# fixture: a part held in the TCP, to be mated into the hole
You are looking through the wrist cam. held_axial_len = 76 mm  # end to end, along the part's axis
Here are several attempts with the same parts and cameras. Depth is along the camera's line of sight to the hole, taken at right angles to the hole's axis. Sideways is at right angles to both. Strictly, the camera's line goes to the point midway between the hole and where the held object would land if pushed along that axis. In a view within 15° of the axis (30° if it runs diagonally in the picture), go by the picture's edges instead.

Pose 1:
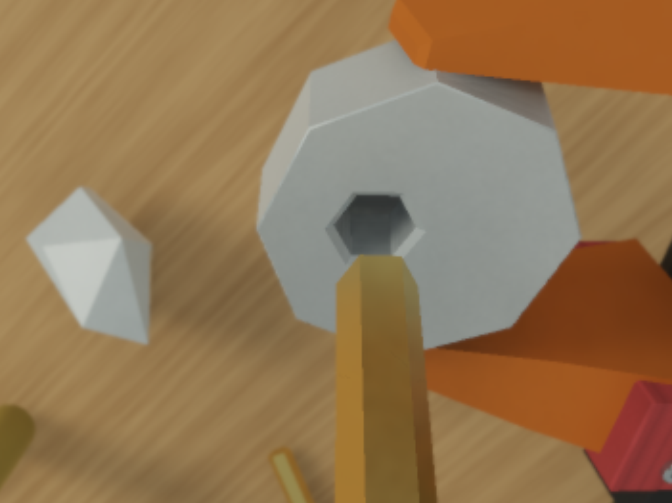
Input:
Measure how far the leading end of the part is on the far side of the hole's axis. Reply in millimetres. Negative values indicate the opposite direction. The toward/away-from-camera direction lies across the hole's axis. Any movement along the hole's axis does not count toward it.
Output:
0
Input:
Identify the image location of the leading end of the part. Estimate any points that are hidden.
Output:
[376, 281]
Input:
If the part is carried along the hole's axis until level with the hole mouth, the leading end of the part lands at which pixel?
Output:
[374, 230]
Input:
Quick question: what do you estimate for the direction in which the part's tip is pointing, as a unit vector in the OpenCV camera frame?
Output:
[0.15, -0.67, 0.72]
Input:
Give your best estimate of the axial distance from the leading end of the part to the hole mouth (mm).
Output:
12 mm

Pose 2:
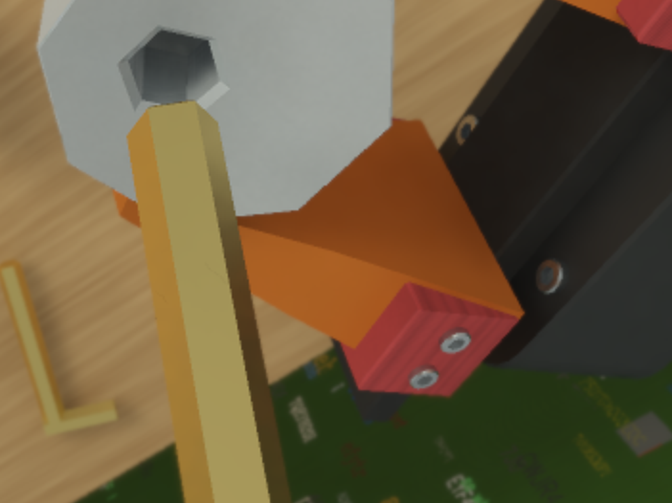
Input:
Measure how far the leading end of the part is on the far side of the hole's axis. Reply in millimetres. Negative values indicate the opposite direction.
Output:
0
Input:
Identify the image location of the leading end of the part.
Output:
[171, 124]
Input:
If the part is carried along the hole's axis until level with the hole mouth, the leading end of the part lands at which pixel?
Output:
[172, 75]
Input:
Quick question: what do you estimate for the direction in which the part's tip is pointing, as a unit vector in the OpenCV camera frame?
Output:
[-0.13, -0.94, 0.33]
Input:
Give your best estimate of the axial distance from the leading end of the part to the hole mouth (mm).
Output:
9 mm

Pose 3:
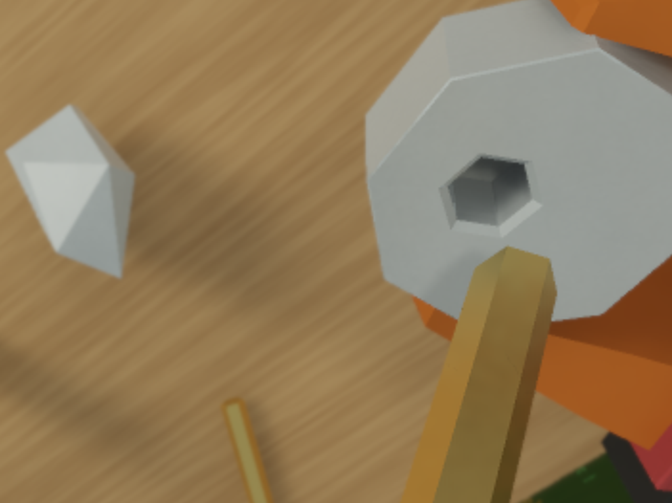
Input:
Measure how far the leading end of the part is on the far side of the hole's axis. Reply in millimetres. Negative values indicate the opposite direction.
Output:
4
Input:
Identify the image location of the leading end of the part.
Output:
[516, 277]
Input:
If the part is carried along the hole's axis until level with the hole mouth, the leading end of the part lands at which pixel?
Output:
[506, 219]
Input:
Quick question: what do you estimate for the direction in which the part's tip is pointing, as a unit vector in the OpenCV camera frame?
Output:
[0.39, -0.67, 0.63]
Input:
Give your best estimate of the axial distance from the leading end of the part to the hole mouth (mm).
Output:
12 mm
